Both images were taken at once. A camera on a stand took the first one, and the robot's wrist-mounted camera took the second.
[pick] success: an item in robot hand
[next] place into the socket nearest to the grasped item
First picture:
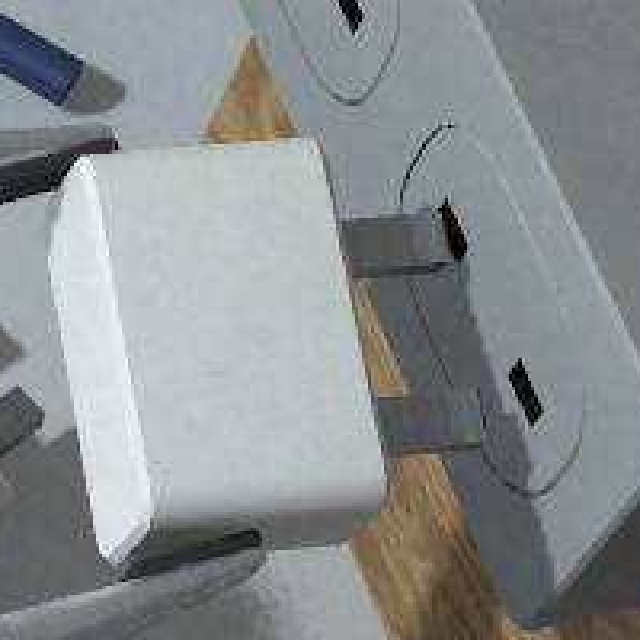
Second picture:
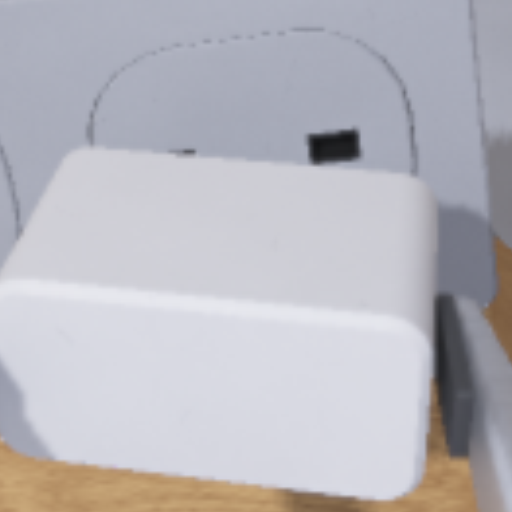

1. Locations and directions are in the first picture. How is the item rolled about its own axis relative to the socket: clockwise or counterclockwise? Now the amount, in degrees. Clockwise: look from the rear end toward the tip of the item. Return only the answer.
clockwise, 8.6°
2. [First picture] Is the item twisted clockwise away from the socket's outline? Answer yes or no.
Yes
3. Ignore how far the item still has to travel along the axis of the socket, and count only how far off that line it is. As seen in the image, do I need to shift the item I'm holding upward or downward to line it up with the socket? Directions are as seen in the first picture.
upward
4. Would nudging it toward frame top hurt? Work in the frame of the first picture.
No
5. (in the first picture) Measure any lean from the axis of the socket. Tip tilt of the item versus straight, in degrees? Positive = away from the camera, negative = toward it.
-3.6°
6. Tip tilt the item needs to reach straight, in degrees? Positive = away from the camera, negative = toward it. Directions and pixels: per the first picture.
+3.6°
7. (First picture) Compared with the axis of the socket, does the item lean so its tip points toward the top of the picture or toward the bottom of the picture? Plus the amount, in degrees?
down, 8.1°
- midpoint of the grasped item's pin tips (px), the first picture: (461, 329)
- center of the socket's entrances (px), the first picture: (488, 311)
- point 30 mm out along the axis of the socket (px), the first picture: (252, 366)
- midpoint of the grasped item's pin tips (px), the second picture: (263, 173)
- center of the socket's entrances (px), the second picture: (253, 157)
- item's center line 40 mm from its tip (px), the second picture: (208, 367)
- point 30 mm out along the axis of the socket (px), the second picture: (253, 283)
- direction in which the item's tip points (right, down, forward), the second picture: [0.17, -0.38, 0.91]
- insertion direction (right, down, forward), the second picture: [0.02, -0.36, 0.93]
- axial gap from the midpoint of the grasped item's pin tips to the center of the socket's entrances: 3.8 mm
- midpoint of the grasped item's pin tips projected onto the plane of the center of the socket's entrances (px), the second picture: (263, 159)
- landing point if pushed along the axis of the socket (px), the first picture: (491, 322)
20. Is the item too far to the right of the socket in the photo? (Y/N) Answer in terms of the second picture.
Y
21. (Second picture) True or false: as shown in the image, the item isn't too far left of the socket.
True
